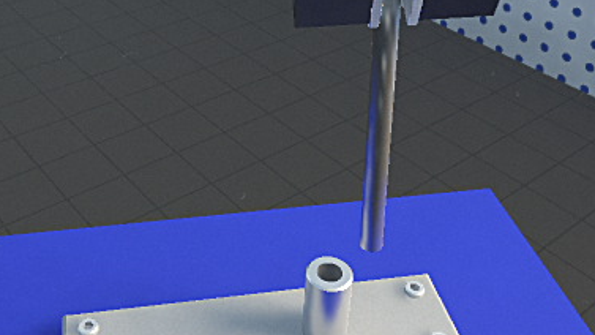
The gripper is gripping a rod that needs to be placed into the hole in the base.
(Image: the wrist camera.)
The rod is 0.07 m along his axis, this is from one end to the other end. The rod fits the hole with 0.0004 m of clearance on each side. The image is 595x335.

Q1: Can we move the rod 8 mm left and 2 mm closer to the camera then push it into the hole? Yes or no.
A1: No. Tilt the rod's upper end 2° right and 3° closer to the camera, pivoting on its tip. Then make that move, and slide it straight in.
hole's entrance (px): (329, 272)
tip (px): (370, 246)
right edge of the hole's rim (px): (342, 274)
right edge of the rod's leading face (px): (379, 247)
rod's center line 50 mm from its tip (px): (386, 17)
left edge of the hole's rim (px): (316, 270)
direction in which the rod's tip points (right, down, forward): [0.00, 0.93, 0.37]
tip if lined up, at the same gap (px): (331, 247)
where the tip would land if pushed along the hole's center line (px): (367, 271)
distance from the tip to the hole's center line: 8 mm
